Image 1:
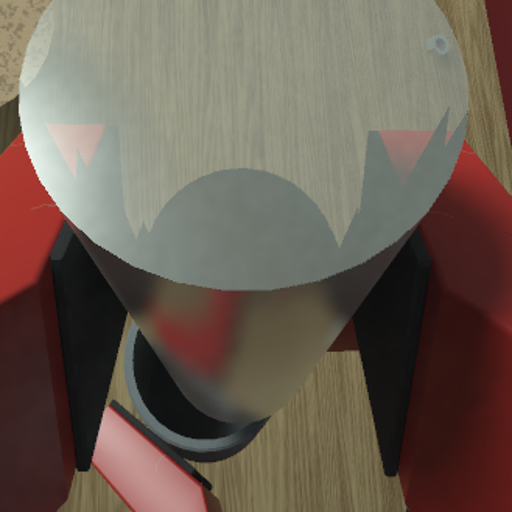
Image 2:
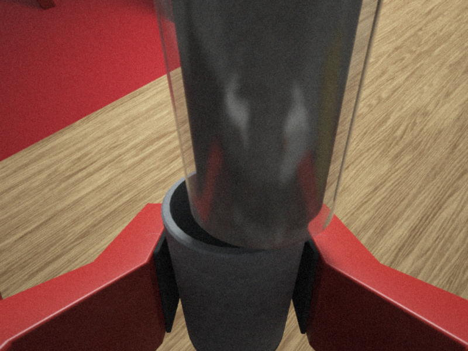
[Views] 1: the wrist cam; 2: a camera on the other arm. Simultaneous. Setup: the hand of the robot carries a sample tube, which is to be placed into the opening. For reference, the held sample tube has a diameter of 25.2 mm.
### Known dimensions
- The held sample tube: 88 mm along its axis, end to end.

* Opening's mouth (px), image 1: [207, 352]
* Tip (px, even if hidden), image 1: [239, 340]
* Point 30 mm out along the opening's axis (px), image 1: [207, 310]
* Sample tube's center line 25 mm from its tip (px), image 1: [240, 308]
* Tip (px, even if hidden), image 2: [259, 199]
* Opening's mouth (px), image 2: [235, 196]
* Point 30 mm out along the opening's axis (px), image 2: [235, 17]
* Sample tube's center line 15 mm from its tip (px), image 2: [261, 118]
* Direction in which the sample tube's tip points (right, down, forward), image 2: [0.04, 0.86, 0.51]
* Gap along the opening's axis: 2.2 mm
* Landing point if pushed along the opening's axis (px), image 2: [258, 208]
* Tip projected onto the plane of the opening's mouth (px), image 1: [239, 342]

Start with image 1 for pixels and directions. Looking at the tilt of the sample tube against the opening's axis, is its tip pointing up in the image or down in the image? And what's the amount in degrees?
1 degree up

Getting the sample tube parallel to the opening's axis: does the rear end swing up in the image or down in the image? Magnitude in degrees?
1 degree up

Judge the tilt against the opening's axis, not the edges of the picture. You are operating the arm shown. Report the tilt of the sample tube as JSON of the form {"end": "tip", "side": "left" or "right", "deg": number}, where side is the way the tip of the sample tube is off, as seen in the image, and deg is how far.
{"end": "tip", "side": "right", "deg": 2}

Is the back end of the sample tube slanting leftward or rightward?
It slants leftward.

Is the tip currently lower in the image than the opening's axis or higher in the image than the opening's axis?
Higher

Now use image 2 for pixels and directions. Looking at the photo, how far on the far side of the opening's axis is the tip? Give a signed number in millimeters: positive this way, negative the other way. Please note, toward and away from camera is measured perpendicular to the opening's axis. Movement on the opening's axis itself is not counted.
-3.4

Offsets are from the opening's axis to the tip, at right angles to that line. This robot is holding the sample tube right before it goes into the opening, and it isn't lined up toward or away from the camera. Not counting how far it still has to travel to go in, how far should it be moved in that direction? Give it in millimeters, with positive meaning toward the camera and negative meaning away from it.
-3.4 mm

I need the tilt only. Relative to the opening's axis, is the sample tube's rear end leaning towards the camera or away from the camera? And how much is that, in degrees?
1 degree away
